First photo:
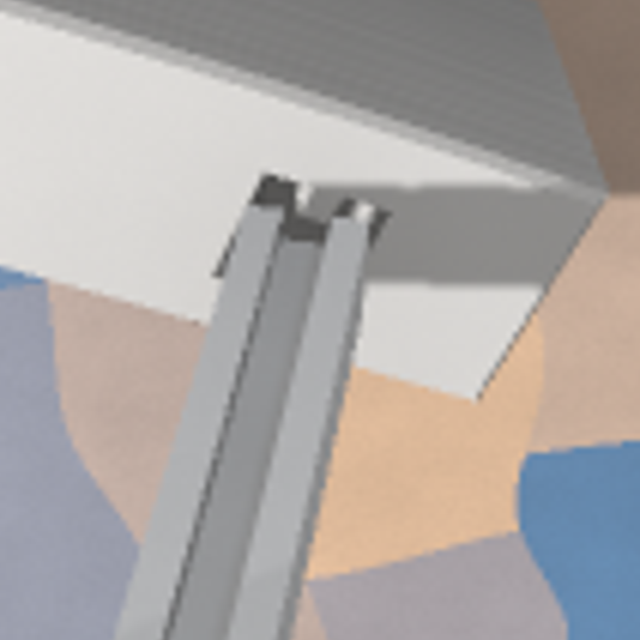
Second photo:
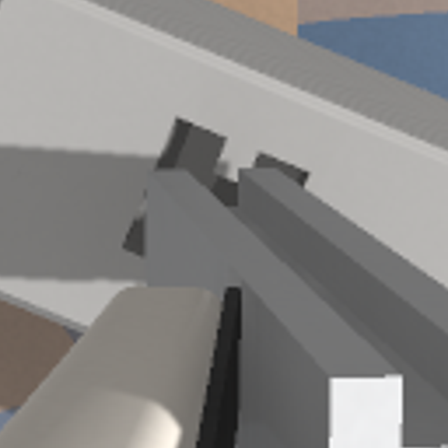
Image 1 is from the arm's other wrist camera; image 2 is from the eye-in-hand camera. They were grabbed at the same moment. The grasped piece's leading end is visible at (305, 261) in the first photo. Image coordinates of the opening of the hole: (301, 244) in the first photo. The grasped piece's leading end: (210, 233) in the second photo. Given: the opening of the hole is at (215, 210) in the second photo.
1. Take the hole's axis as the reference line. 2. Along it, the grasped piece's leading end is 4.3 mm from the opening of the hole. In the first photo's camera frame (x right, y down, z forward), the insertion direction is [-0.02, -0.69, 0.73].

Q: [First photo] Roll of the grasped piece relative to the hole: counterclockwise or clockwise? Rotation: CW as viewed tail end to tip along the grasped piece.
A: counterclockwise

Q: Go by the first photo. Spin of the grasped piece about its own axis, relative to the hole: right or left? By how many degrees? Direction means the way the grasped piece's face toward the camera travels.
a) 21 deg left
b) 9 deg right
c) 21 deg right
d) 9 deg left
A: a

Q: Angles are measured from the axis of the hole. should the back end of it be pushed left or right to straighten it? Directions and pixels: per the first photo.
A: right

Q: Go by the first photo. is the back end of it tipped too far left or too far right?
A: left

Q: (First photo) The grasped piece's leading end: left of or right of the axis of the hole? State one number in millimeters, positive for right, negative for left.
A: +0.2

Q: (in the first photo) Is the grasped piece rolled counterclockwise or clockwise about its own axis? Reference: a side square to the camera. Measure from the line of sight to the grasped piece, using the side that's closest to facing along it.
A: counterclockwise

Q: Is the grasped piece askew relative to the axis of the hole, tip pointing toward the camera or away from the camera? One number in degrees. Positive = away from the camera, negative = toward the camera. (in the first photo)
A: -1

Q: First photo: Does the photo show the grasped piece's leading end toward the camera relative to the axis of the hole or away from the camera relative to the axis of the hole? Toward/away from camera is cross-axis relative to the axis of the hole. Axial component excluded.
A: toward
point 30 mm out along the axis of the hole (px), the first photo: (328, 456)
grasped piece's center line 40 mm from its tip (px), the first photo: (222, 578)
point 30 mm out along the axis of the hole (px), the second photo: (177, 287)
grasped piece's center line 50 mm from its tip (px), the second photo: (323, 358)
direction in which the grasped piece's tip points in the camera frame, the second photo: [-0.23, -0.05, 0.97]
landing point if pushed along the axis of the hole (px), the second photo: (215, 223)
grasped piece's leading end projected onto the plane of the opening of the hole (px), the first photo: (301, 234)
